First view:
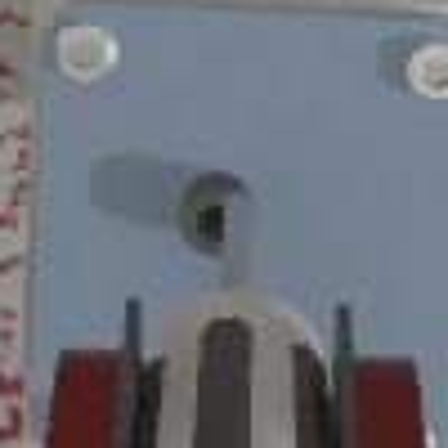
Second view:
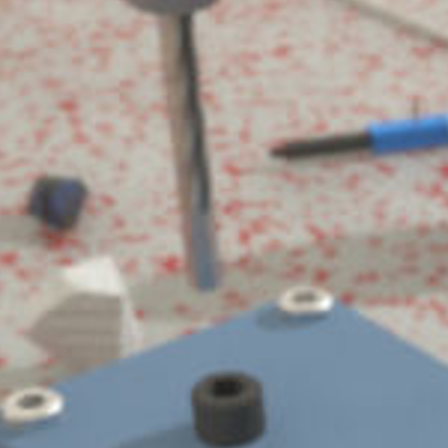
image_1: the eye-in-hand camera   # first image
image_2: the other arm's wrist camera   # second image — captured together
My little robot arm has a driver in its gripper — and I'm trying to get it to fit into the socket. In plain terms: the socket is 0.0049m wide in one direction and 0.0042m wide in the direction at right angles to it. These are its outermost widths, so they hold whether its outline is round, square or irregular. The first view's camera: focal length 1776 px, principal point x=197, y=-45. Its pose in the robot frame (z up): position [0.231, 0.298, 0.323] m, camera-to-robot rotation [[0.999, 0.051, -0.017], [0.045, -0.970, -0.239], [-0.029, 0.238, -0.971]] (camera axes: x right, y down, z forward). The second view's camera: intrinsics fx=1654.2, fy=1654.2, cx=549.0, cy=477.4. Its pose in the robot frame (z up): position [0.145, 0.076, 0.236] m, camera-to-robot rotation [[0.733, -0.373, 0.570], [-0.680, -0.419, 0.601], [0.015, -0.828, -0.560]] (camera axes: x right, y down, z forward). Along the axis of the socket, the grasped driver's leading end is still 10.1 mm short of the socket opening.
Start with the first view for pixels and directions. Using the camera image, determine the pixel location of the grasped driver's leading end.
x=240, y=208
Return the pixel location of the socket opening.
x=216, y=224
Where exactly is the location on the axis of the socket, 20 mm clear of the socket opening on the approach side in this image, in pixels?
x=213, y=299
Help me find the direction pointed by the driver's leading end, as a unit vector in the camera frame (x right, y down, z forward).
[0.03, -0.24, 0.97]
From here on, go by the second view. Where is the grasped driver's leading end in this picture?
x=205, y=285
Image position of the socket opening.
x=226, y=387
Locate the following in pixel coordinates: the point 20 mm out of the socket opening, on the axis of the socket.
x=208, y=230
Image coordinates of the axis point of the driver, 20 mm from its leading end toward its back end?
x=187, y=122
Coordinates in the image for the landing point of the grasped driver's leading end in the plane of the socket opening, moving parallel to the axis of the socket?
x=214, y=361
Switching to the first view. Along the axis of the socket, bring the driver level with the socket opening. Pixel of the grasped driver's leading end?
x=241, y=174
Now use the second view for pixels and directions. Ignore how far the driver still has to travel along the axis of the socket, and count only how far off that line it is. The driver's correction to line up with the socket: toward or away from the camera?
Toward
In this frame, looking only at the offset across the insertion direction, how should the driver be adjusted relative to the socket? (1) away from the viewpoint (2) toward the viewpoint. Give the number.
2
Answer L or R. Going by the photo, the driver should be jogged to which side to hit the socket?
R
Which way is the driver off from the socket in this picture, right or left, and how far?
Left, 1.0 mm
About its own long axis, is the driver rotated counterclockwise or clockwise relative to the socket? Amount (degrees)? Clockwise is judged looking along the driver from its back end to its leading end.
Can't tell exactly from this view: probably between 19° clockwise and 13° counterclockwise. A closer look or another angle would help.
